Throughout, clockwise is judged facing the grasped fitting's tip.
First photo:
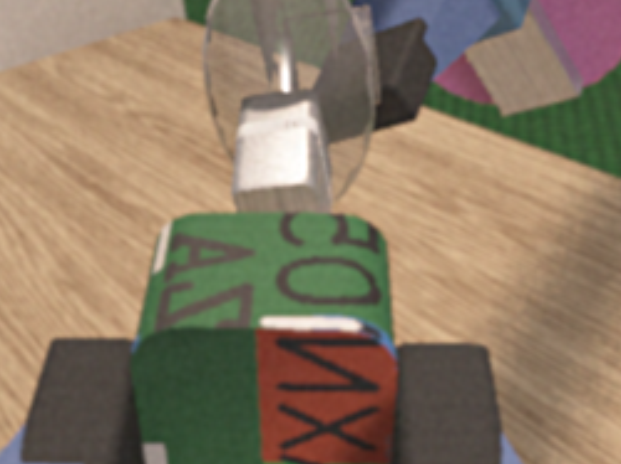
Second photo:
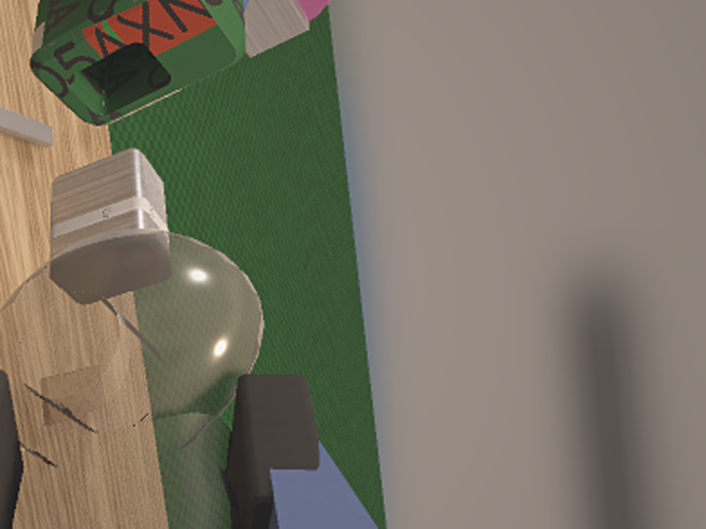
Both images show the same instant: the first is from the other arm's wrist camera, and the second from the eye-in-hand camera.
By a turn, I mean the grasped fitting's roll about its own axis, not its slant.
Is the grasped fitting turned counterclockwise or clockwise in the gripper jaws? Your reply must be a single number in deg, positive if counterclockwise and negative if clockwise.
-24
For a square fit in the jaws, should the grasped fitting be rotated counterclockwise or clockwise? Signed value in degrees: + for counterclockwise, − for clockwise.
+24
